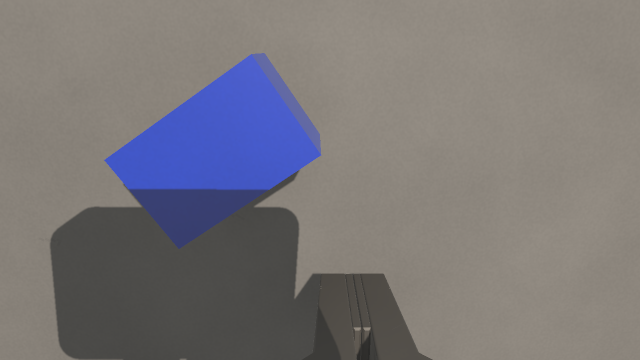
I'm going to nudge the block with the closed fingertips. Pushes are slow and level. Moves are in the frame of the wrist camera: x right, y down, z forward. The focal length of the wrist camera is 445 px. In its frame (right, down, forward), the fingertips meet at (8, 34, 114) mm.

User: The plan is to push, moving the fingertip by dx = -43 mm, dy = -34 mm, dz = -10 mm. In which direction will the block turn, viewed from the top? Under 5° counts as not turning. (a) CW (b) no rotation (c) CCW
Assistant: a
